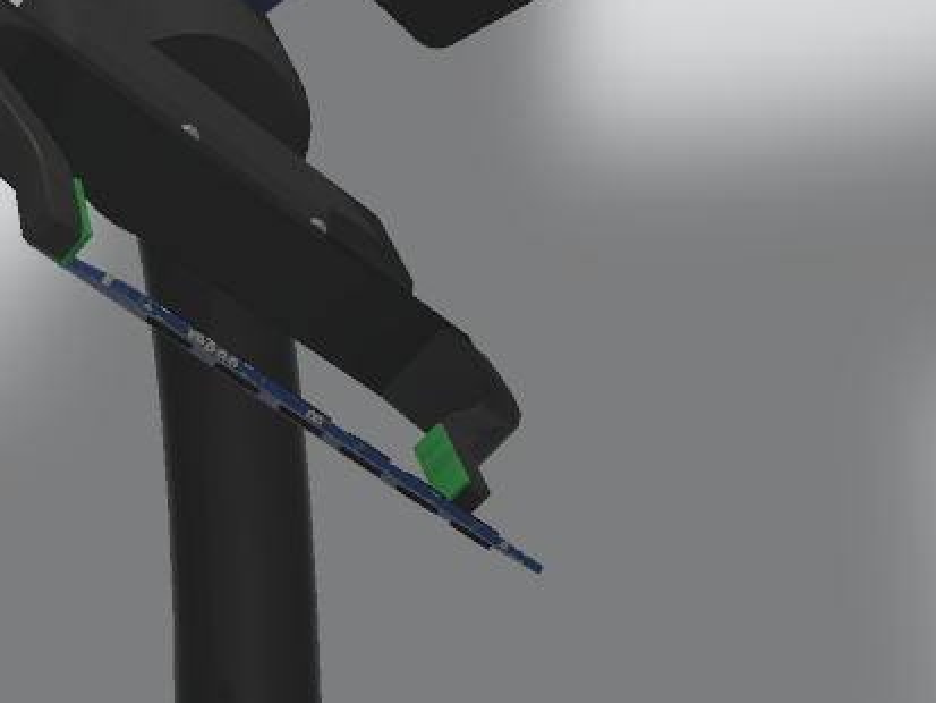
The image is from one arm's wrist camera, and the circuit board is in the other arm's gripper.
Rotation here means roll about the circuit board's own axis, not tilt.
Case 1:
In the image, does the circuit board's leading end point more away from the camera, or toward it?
Toward
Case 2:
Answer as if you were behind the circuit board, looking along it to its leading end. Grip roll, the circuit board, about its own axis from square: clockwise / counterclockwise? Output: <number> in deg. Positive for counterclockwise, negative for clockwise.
1
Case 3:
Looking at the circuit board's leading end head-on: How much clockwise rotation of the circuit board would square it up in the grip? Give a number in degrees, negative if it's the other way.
-1
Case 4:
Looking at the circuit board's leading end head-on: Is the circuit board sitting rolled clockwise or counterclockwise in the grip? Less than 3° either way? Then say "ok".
ok
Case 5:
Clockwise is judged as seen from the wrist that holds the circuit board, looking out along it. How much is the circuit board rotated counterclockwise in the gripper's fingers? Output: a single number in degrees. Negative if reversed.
1
